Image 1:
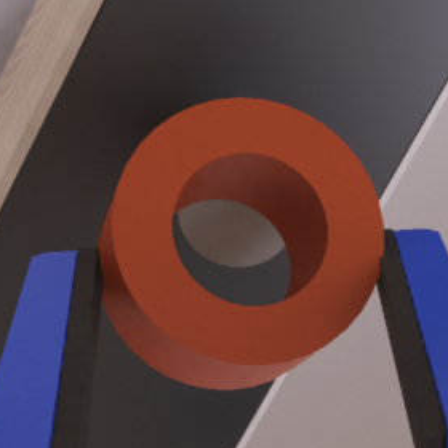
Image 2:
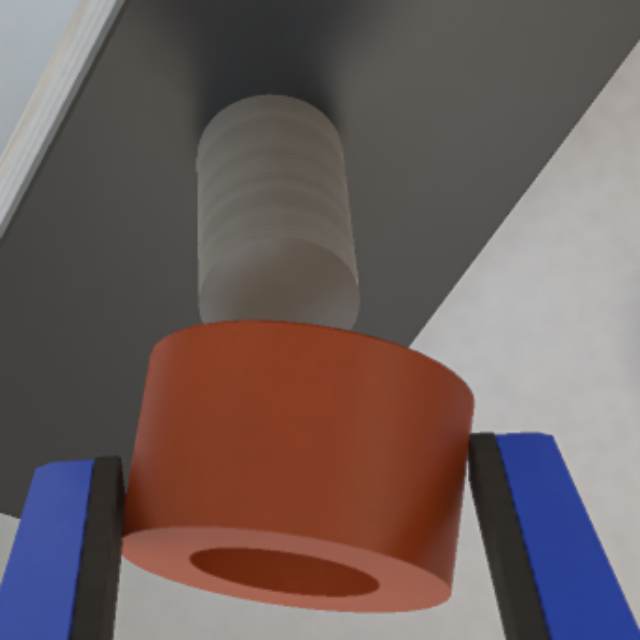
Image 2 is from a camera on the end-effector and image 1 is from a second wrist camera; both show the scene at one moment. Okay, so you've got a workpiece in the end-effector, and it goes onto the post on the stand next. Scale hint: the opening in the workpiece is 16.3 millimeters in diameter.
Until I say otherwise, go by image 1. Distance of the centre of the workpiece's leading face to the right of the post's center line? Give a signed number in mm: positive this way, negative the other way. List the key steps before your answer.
Leading end at [221, 267], post at [238, 208]
Gap along the axis ≈ 14.8 mm
Pushed straight on, it lands at [220, 232]
Its miss has a component of 19.4 px left
Scale that way ≈ 8.05 px/mm
Offset = 19.4 / 8.05 = 2.4 mm
=> -2.4

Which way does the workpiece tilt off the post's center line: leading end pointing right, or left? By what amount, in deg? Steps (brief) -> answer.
Leading end at [221, 267]
10 mm back along its center line: [237, 246]
If it were straight, that would be at [221, 295]
The difference has a component of 18.2 px right
At about 9.35 px/mm, that's 18.2 / 9.35 = 1.9 mm
Its rear end leans asin(1.9 / 10) = 11° that way, so its leading end points left
=> 11° left

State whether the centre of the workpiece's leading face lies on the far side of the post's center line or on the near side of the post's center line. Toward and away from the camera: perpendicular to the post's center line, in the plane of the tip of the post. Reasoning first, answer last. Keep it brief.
Image 1: leading end at [221, 267], post at [238, 208]
Image 2: leading end at [313, 381], post at [279, 303]
Let g be the gap along the axis, d the offset away from image 1's camera, and s the offset to the right in image 1
s ≈ -2.4 mm
In image 1 it looks 6.6 mm out along the axis: 0.26 g + 0.97 d + 0.03 s = 6.6
In image 2 it looks 6.8 mm out along the axis: 0.62 g - 0.79 d - 0.01 s = 6.8
Solving: g = 14.7 mm, d = 2.9 mm
=> far side

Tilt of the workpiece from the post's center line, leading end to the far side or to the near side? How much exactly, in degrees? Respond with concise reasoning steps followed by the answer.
Leading end at [221, 267]
10 mm back along its center line: [237, 246]
If it were straight, that would be at [221, 295]
The difference has a component of 44.2 px to the near side
At about 8.88 px/mm, that's 44.2 / 8.88 = 5.0 mm
Its rear end leans asin(5.0 / 10) = 30° that way, so its leading end points to the far side
=> 30° to the far side

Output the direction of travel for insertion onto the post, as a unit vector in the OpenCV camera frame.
[-0.05, -0.31, 0.95]

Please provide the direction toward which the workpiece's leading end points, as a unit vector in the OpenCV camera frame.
[-0.22, 0.22, 0.95]

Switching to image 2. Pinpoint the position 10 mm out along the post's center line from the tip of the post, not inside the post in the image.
[284, 372]

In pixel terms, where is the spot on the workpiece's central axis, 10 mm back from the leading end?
[296, 491]

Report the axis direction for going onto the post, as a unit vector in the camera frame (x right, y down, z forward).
[-0.07, -0.71, 0.70]

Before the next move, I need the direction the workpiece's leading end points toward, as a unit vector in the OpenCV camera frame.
[0.13, -0.96, 0.25]

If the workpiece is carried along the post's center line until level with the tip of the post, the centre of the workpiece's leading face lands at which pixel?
[304, 277]
